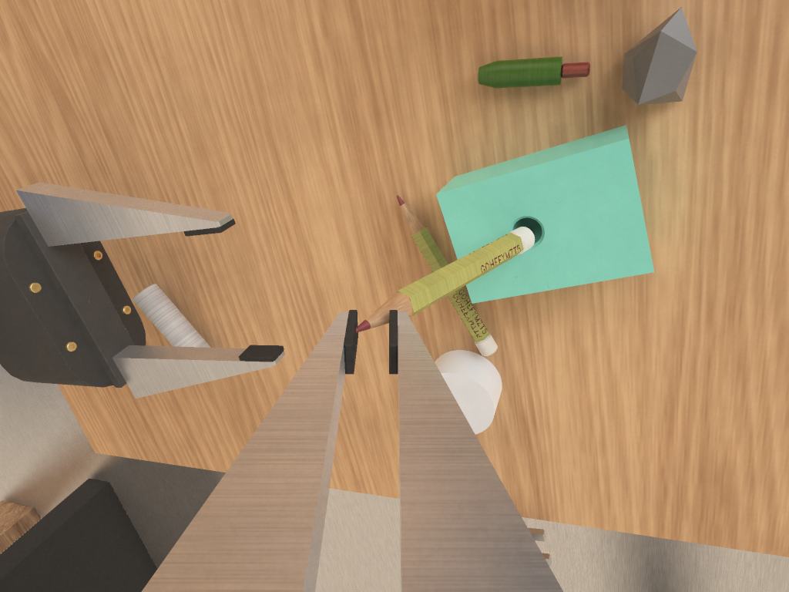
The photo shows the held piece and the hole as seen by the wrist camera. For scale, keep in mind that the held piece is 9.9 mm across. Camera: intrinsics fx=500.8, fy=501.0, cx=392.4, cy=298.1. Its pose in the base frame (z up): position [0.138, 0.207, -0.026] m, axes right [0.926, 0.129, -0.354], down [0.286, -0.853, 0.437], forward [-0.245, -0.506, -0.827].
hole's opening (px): (526, 232)
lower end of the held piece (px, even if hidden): (525, 237)
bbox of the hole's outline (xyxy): [512, 218, 541, 246]
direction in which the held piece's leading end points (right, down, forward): [0.67, -0.35, 0.65]
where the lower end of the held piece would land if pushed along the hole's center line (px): (526, 234)
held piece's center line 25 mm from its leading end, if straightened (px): (516, 259)
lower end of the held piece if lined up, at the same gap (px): (525, 235)
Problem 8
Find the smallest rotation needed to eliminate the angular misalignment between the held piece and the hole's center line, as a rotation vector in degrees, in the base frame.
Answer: [-3, 21, 0]
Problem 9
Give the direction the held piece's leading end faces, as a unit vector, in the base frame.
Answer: [0.36, 0.06, -0.93]
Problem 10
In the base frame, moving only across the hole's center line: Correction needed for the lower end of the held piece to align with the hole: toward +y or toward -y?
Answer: +y
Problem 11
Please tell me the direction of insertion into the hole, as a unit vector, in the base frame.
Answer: [0.00, 0.00, -1.00]
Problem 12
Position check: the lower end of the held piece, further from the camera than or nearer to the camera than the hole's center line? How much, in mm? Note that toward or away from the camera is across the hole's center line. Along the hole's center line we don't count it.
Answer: further, 1 mm
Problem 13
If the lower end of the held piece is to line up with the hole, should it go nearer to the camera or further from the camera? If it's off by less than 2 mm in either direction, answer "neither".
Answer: neither
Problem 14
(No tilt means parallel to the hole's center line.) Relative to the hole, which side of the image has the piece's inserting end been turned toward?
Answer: Right
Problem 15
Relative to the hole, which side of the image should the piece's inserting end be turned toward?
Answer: Left
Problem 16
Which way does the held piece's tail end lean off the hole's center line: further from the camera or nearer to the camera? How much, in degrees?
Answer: further, 6°
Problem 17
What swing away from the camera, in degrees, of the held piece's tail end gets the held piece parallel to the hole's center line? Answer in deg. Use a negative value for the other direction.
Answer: -6
